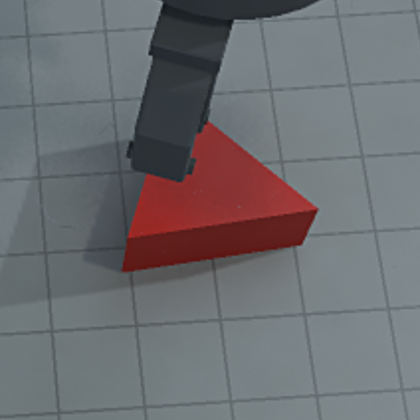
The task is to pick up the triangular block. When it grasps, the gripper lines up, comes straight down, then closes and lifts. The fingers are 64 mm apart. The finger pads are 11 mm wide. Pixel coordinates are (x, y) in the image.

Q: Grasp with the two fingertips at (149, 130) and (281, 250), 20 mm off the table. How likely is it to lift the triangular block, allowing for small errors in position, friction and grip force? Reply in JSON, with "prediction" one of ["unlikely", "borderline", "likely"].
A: {"prediction": "borderline"}
